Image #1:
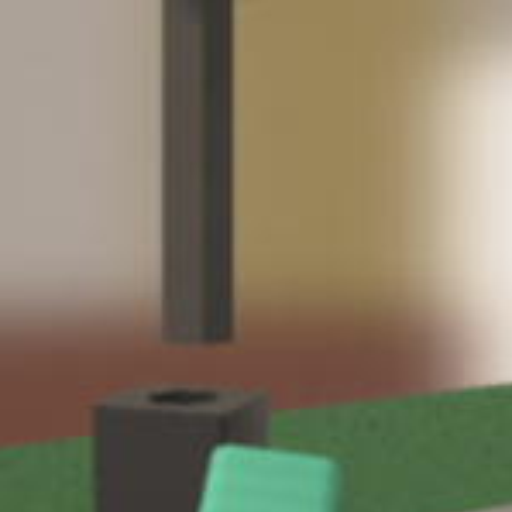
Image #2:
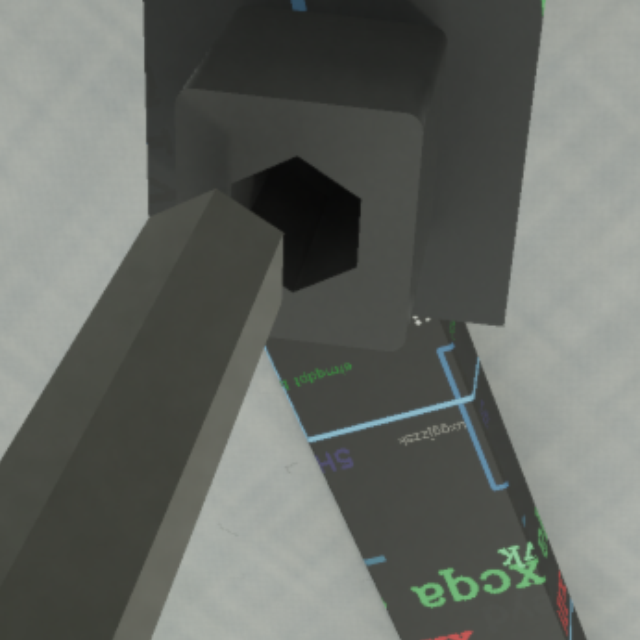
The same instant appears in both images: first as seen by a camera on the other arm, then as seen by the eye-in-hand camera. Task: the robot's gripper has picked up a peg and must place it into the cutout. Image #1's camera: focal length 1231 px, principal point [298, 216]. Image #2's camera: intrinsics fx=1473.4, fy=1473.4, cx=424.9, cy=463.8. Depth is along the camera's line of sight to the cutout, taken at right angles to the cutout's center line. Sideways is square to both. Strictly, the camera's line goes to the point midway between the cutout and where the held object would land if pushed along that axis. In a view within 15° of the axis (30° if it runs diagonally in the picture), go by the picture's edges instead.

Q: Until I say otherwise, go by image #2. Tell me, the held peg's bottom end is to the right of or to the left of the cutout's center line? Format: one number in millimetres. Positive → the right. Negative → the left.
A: -4.7
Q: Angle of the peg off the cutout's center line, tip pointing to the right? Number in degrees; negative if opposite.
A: 0.0
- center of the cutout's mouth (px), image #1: [183, 397]
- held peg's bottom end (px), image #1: [197, 340]
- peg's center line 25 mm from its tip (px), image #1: [197, 184]
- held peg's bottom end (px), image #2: [216, 260]
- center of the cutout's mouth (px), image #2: [295, 226]
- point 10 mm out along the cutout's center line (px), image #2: [273, 279]
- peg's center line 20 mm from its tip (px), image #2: [153, 388]
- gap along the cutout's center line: 8.3 mm
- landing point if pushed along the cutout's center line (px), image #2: [237, 217]
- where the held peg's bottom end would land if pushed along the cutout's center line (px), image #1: [197, 392]
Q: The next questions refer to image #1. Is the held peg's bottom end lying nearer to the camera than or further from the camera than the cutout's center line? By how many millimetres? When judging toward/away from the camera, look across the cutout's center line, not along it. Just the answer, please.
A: 4.5 mm further
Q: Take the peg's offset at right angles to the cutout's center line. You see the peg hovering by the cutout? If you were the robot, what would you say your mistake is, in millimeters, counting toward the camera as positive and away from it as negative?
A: -4.5 mm
